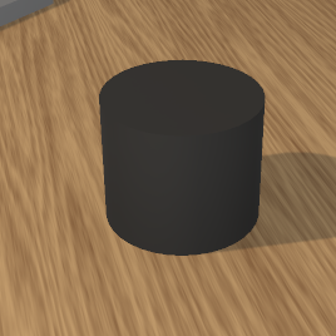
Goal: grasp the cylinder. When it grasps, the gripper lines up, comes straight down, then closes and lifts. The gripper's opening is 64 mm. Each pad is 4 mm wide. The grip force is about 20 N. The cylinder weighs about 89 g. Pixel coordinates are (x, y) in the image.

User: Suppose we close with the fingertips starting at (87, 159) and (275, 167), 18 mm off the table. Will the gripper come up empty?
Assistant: No
